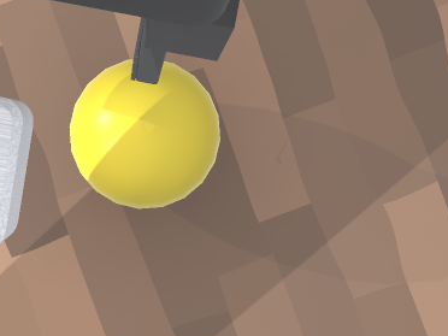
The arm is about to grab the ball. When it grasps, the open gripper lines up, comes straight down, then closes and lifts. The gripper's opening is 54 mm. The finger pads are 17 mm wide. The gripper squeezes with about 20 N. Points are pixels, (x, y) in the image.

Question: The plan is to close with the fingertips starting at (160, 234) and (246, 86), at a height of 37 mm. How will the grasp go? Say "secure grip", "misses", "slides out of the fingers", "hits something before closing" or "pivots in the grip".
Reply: slides out of the fingers
